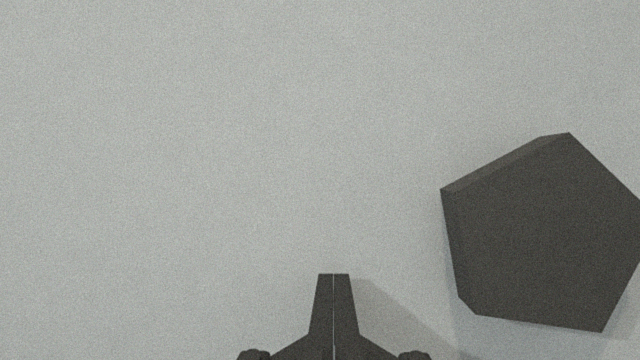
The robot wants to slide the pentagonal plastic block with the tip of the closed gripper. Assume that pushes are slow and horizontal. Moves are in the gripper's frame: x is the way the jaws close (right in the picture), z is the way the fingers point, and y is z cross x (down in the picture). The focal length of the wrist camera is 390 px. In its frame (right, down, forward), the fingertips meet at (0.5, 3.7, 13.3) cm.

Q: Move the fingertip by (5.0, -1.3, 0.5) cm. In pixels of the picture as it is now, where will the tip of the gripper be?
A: (482, 247)

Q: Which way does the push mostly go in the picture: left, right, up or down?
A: right

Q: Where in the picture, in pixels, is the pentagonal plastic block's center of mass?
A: (537, 234)

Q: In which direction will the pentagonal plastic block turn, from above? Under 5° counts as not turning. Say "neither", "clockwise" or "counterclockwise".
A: neither
